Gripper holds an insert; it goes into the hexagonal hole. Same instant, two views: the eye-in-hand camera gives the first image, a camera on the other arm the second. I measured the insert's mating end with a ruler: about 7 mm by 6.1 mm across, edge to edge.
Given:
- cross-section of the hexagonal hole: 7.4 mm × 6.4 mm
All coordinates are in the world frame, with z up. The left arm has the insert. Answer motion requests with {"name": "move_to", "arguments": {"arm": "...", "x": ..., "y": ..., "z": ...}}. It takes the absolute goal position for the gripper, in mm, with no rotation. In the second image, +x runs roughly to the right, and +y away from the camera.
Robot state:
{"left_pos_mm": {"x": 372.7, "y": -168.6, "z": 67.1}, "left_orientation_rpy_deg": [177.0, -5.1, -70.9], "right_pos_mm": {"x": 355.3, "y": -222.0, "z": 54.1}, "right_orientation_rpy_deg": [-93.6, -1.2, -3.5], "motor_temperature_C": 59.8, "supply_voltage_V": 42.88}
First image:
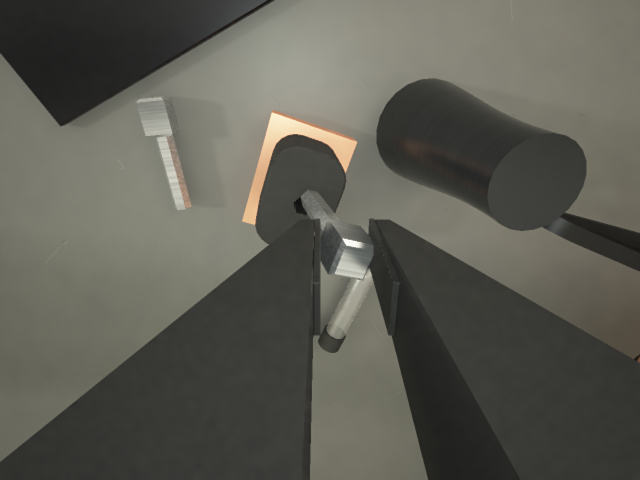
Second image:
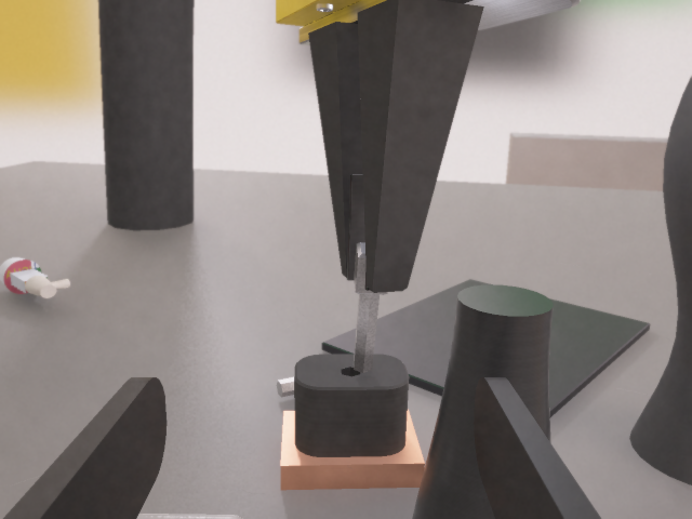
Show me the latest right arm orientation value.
[-93.6, -1.2, -3.5]
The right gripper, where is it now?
{"x": 355.3, "y": -222.0, "z": 54.1}
